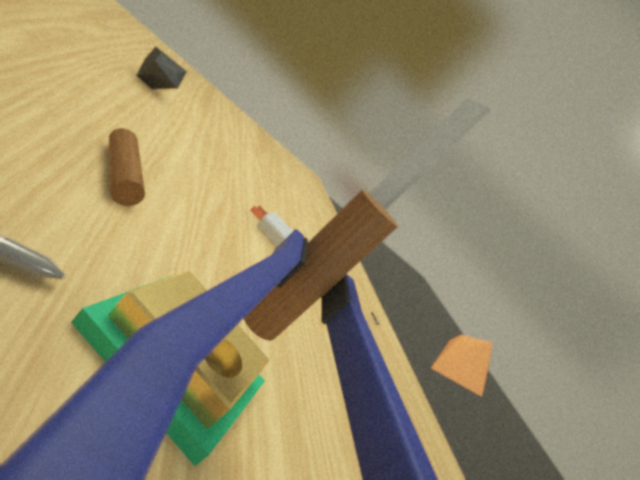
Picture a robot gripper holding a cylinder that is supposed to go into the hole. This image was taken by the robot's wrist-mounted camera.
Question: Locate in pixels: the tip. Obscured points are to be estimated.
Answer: [259, 321]
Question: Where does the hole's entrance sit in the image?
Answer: [222, 355]
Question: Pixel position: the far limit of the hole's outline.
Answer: [233, 345]
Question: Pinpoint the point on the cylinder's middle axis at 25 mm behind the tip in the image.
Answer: [303, 279]
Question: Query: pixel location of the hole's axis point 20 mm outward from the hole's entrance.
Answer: [254, 325]
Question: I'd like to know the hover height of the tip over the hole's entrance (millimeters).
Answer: 23.7
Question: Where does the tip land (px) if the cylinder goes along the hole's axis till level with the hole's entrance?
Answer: [222, 357]
